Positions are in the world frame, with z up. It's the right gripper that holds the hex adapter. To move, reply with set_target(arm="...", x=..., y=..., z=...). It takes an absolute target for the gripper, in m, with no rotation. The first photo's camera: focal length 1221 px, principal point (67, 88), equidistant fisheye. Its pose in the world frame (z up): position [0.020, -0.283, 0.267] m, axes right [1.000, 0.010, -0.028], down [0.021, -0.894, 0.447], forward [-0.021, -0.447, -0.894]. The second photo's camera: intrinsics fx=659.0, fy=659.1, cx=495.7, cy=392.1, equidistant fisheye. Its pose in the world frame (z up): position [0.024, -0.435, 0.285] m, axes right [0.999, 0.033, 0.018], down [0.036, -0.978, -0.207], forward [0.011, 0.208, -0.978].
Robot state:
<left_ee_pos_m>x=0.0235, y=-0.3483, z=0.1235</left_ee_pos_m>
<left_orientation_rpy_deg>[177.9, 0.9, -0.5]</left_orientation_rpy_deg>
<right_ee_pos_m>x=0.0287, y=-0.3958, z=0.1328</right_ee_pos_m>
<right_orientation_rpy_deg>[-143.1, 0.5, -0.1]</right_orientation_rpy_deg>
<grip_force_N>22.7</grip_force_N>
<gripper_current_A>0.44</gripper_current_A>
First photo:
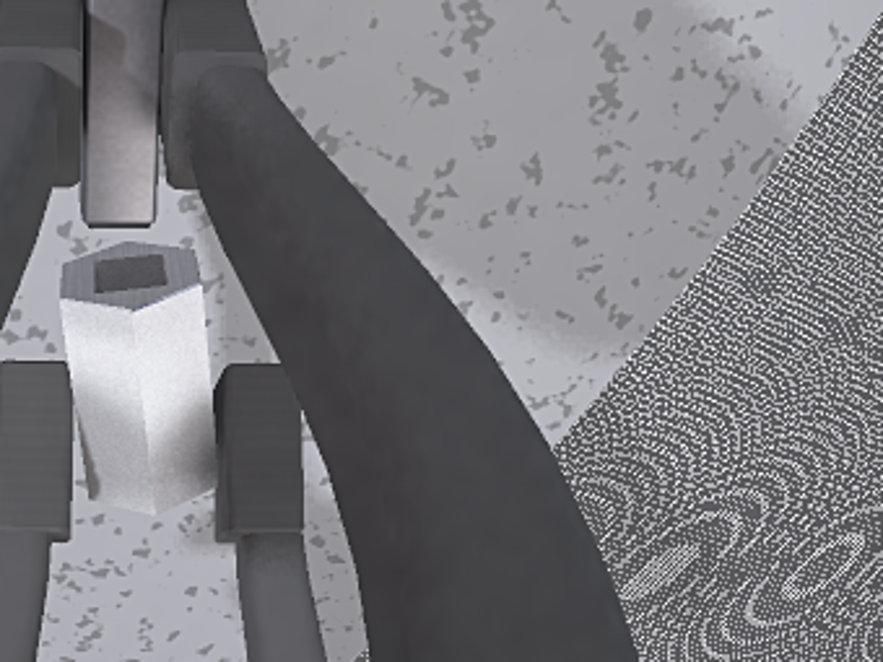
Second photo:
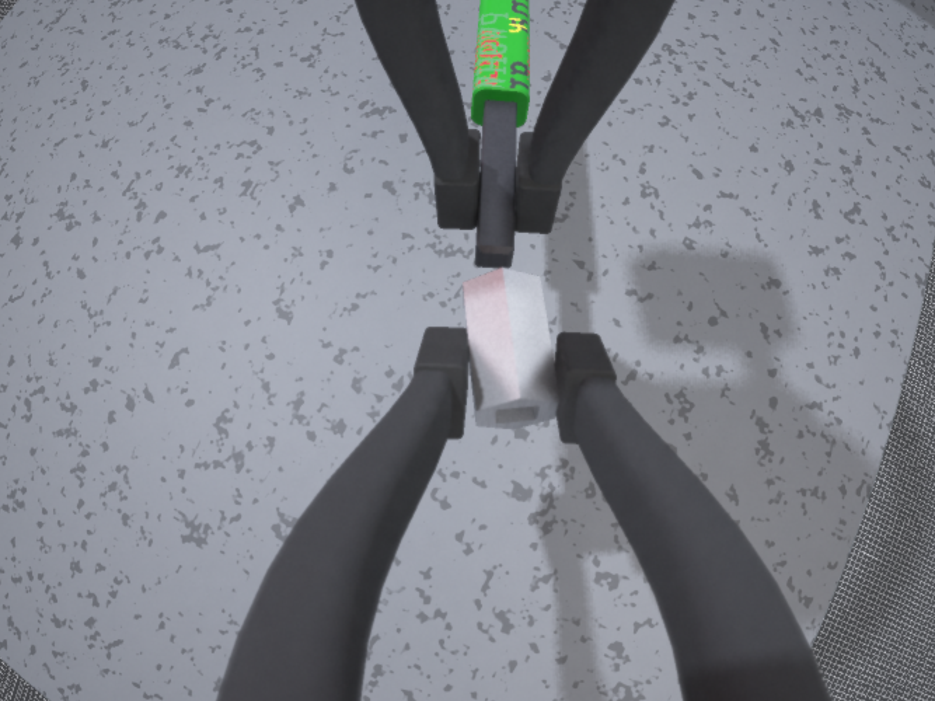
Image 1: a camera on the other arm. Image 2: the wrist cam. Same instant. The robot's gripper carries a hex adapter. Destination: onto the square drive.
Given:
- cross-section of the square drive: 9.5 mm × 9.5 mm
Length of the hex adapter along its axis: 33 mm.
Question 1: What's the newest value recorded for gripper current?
0.44 A
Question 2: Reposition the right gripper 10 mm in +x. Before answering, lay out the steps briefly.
Now at x=0.0287, y=-0.3958, z=0.1328
Move by x=0.0100, y=0.0000, z=0.0000
x: 0.0287 + 0.0100 = 0.0387
y: -0.3958 + 0.0000 = -0.3958
z: 0.1328 + 0.0000 = 0.1328
=> set_target(arm="right", x=0.0387, y=-0.3958, z=0.1328)
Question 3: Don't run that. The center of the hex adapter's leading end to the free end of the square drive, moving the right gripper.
set_target(arm="right", x=0.0268, y=-0.3877, z=0.1318)
